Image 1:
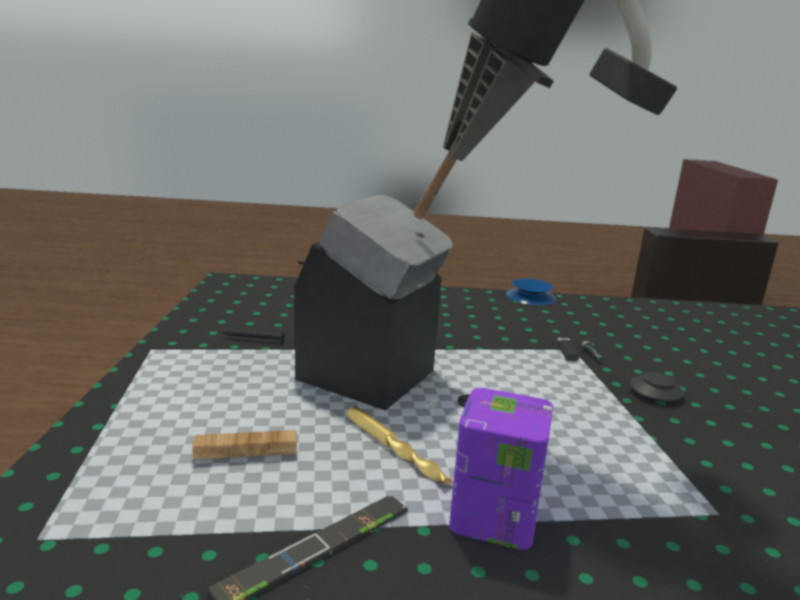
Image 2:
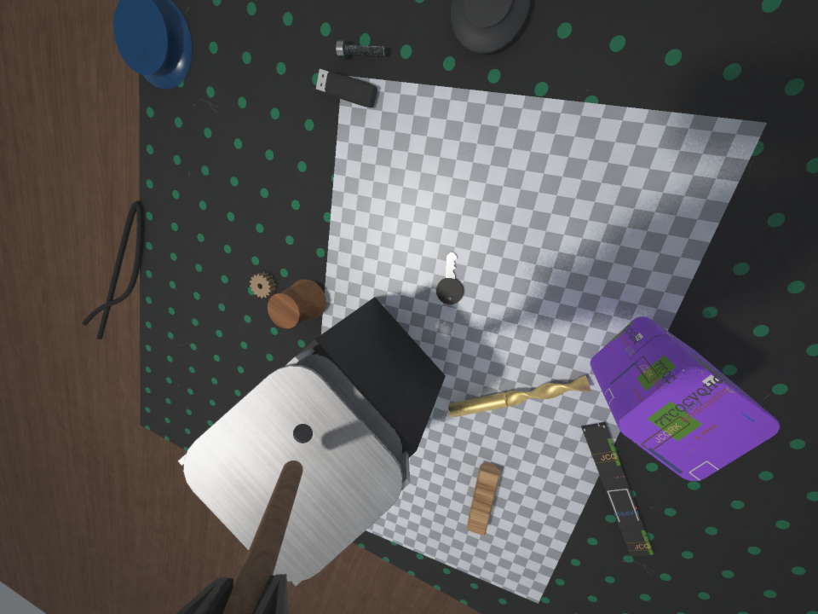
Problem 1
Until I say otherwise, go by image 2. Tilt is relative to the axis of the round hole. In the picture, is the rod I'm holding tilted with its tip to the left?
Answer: Yes
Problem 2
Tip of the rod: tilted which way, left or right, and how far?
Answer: 7° to the left
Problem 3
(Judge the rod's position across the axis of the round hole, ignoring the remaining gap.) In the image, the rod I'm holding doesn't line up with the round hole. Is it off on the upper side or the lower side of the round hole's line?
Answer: lower
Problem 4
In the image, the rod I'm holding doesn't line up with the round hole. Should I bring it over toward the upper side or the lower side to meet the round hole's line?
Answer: upper
